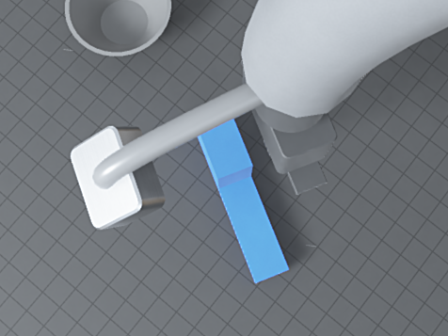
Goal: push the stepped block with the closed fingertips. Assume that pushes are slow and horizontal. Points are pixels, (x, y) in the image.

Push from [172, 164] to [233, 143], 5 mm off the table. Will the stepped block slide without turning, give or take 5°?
No

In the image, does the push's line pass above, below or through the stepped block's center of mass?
Above it

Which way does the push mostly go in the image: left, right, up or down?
right
